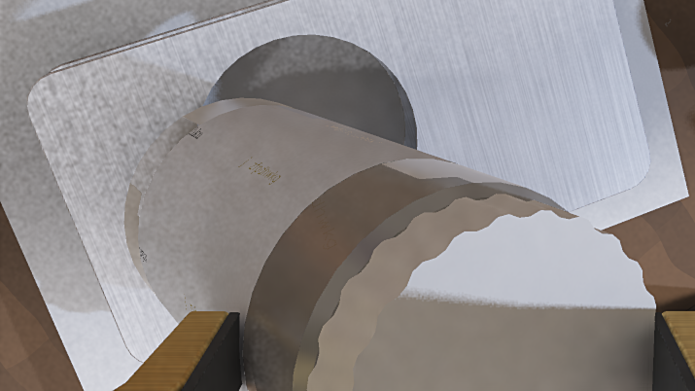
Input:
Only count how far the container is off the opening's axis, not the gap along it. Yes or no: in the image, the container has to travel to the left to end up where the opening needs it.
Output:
No

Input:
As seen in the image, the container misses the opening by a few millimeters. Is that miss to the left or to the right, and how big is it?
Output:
To the left, 20.2 mm

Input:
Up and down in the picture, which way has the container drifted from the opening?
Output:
Down

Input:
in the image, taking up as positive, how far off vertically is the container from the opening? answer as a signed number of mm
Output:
-14.7 mm

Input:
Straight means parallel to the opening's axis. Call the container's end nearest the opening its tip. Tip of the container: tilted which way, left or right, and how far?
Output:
16° to the left

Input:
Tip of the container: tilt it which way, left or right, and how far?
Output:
16° to the right

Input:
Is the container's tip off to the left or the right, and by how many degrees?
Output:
The left, 16°
